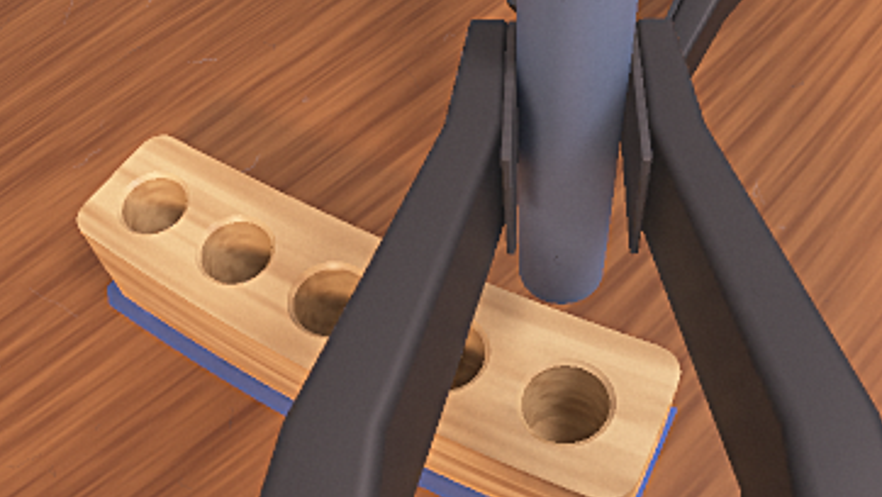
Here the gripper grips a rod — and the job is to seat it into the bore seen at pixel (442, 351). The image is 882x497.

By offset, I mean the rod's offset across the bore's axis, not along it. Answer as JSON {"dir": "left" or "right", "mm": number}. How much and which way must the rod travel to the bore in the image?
{"dir": "left", "mm": 25}
